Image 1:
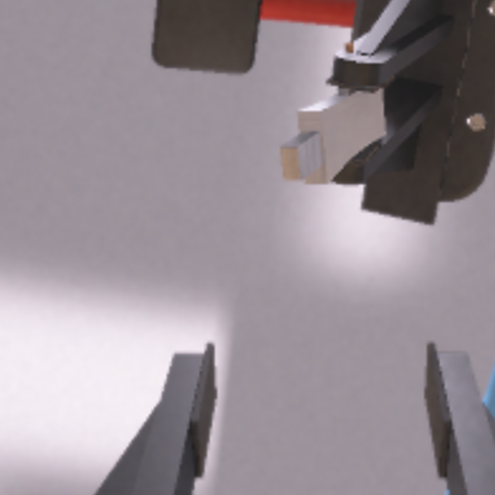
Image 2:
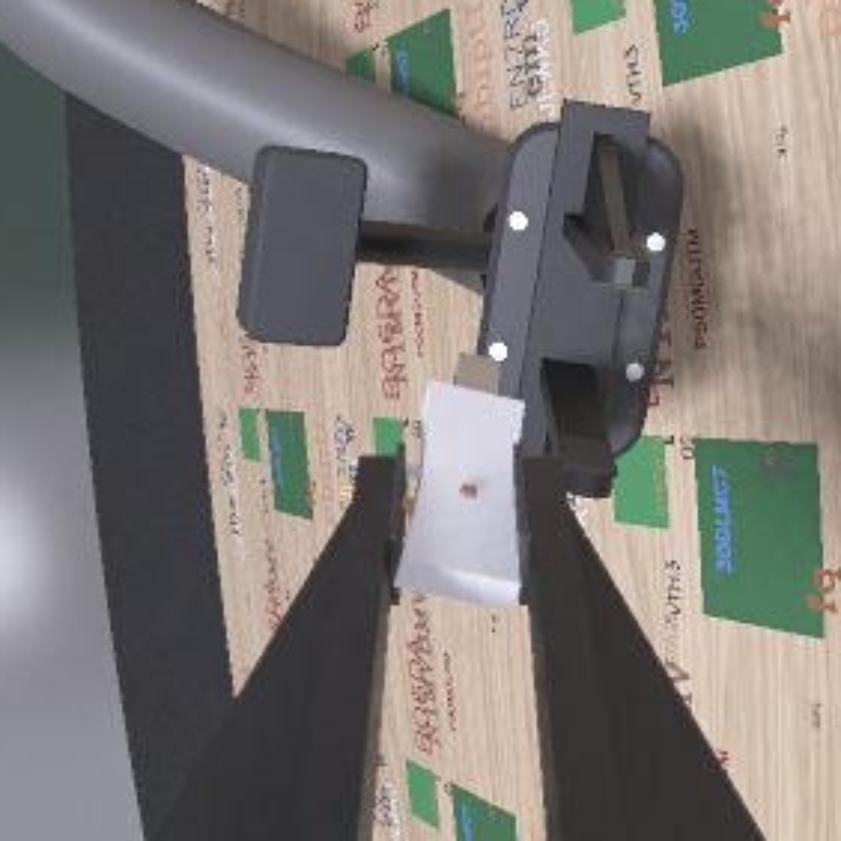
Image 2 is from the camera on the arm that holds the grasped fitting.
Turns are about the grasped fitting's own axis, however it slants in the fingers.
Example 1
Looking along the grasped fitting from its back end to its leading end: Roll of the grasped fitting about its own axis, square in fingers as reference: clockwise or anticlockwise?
clockwise

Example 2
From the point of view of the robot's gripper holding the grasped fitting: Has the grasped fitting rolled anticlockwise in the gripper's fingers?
no

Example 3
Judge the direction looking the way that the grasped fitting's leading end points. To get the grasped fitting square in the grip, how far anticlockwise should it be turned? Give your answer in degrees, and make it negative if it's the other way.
+14
